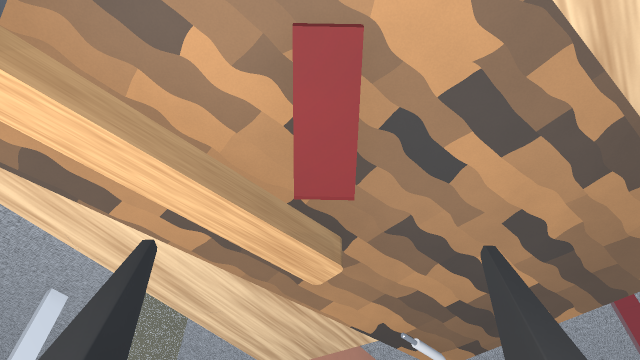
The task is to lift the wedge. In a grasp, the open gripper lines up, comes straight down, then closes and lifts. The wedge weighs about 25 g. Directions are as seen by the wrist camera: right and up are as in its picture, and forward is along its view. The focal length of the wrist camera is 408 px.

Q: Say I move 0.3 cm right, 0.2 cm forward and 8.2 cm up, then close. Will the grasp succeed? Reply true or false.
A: false

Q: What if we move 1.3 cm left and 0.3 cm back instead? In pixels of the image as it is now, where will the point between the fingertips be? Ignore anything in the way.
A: (280, 248)

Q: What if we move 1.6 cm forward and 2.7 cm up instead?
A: (318, 168)
